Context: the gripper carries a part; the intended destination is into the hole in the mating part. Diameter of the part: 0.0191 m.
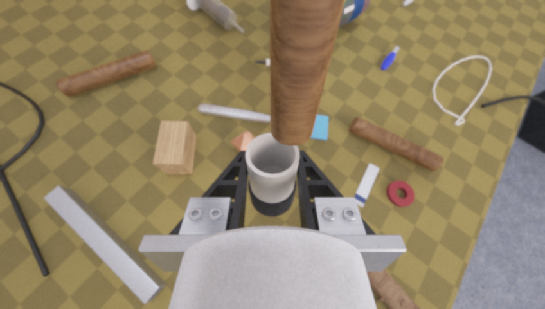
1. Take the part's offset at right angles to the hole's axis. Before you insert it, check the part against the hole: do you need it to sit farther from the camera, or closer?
Closer

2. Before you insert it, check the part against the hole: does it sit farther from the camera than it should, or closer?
Farther

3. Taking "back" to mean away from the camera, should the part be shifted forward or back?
forward

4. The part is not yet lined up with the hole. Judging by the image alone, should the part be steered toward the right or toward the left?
Toward the left

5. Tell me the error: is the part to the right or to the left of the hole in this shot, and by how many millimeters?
To the right, 8 millimeters

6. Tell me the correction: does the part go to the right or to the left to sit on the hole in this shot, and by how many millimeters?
To the left, 8 millimeters
